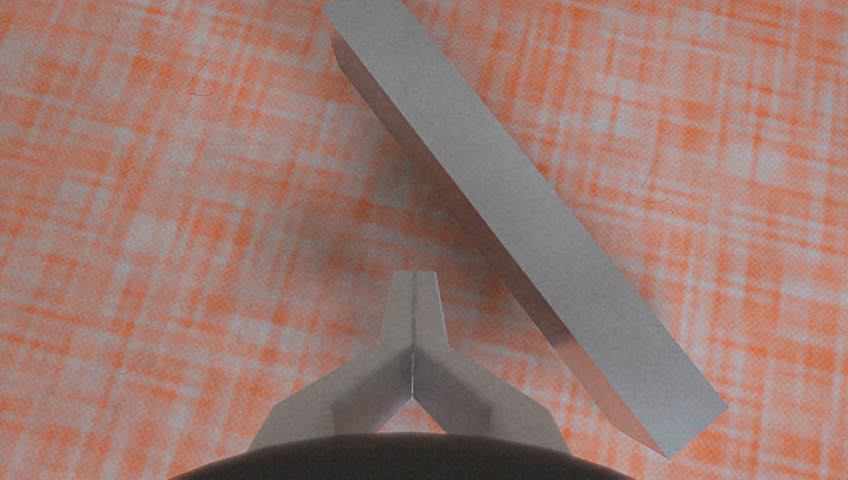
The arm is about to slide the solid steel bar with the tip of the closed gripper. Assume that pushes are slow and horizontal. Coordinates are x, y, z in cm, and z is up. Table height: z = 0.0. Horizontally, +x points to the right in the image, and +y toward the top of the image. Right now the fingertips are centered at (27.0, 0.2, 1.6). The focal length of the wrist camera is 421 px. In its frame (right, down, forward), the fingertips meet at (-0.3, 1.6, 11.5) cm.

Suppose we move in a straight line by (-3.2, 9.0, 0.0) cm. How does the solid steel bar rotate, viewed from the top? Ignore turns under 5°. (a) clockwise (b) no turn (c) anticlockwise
b
